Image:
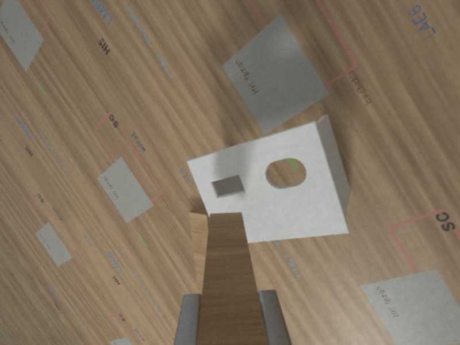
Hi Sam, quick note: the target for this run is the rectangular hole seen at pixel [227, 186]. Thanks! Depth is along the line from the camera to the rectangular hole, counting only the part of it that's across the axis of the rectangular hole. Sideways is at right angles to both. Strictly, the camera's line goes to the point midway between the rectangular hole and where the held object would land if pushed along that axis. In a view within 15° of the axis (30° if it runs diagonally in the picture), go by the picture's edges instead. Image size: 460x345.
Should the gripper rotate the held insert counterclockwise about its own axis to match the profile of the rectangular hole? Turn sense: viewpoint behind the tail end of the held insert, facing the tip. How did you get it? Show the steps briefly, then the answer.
Across its tip, its midline runs from [210, 220] to [241, 219]
Matched to the rectangular hole, that would run from [211, 225] to [240, 214]
So it's rolled about 19° clockwise
=> yes
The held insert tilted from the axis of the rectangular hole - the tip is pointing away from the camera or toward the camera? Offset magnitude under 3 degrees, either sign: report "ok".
away
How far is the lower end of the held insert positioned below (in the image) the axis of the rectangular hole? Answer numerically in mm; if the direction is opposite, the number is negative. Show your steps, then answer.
Tip at [226, 219], rectangular hole at [227, 186]
Gap along the axis ≈ 11.7 mm
Pushed straight in, it lands at [235, 210]
Its miss has a component of 22.5 px down in the image
Scale that way ≈ 1.78 px/mm
Offset = 22.5 / 1.78 = 12.6 mm
=> 12.6
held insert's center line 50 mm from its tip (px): [228, 272]
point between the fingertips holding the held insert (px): [230, 300]
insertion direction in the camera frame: [0.44, -0.33, 0.84]
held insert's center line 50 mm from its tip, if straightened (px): [168, 280]
